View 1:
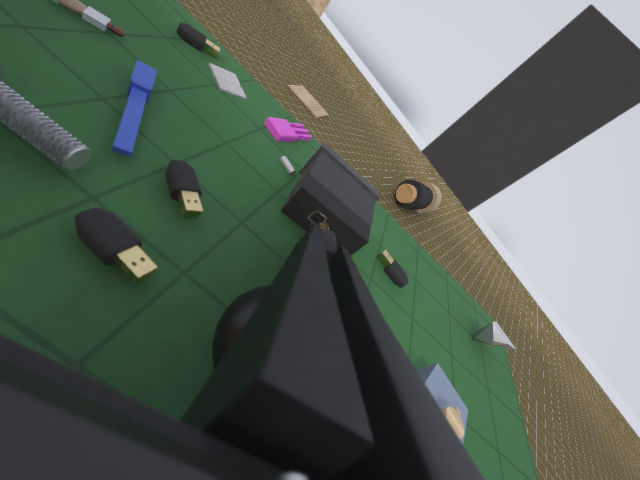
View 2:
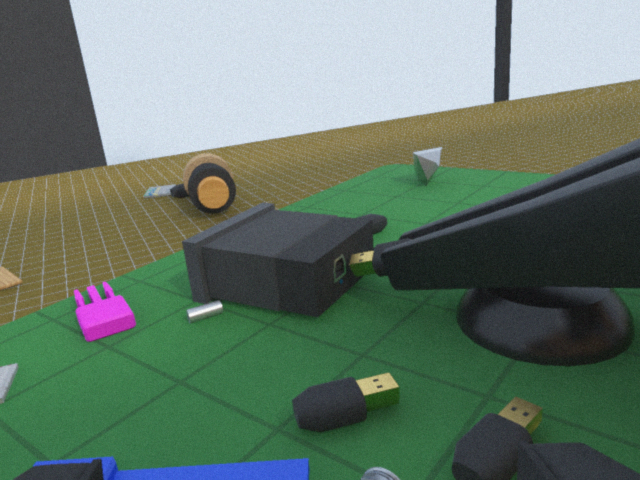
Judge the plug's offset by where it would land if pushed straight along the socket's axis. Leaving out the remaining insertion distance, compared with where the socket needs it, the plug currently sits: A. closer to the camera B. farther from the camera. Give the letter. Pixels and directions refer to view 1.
B
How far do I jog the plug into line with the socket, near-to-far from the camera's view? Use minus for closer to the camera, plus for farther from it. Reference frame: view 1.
-3 mm
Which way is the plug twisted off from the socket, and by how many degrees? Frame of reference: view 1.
Counterclockwise, 27.3°
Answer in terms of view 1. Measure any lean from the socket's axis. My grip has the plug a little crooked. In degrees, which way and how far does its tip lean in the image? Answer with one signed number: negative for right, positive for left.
10.4°
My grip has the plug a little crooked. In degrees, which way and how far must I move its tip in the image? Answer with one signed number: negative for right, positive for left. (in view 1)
-10.4°
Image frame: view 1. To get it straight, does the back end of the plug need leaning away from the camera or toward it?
Away from the camera
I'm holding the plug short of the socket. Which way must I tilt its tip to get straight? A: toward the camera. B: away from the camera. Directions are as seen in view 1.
A
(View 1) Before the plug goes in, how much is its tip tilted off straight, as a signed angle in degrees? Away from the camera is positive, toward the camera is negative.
+12.3°
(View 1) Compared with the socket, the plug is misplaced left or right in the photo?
Right
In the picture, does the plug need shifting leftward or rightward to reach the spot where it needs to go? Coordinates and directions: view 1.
It needs shifting leftward.
